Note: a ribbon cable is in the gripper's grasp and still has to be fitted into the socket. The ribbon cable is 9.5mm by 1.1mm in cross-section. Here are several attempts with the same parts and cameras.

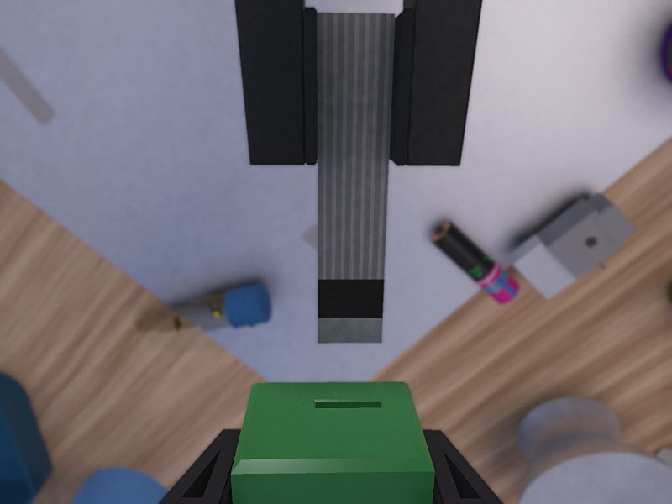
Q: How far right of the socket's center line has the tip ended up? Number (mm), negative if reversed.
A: 0.0
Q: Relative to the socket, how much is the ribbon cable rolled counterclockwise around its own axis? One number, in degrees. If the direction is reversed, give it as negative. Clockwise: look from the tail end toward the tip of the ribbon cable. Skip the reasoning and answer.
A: 0
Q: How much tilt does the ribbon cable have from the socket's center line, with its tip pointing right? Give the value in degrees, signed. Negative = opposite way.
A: 0
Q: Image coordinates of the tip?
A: (349, 341)
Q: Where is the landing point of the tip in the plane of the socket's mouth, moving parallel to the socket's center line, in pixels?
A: (348, 403)

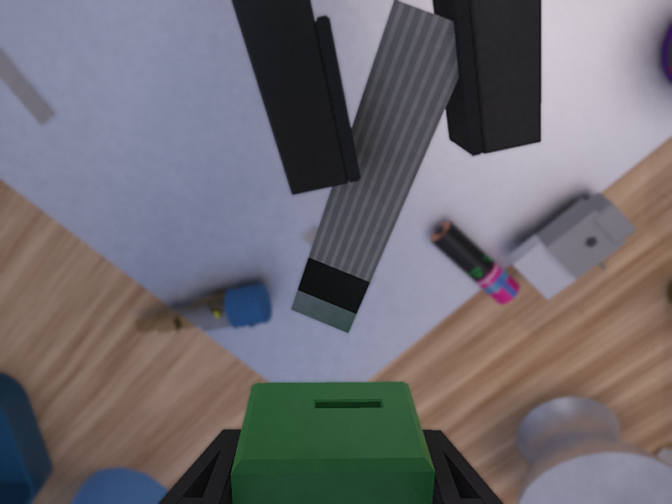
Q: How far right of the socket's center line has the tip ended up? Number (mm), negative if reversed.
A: -4.4
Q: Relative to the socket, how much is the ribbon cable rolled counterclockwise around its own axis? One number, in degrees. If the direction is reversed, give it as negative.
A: -14
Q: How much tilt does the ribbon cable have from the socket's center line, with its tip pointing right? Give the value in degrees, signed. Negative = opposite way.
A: -16
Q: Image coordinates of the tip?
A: (320, 319)
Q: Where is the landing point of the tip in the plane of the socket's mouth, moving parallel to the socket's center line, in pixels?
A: (320, 392)

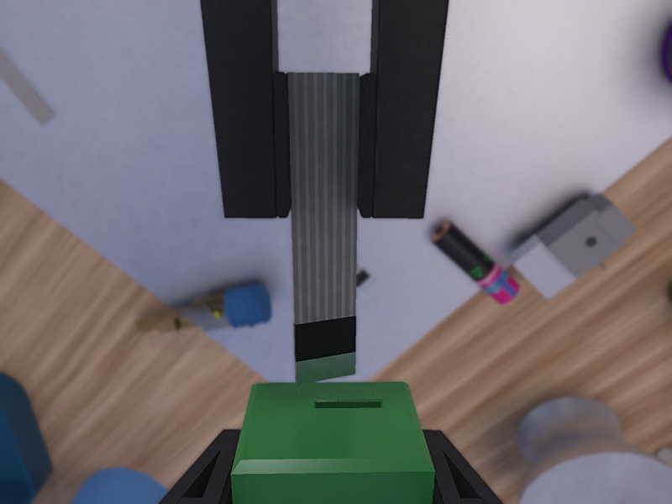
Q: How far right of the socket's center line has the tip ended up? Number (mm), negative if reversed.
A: -3.6
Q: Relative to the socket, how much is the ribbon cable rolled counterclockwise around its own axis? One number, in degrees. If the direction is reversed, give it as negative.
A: 17
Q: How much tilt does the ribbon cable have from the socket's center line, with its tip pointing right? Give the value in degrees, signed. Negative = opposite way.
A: 1
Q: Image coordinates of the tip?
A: (325, 377)
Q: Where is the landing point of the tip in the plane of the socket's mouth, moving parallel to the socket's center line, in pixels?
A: (325, 399)
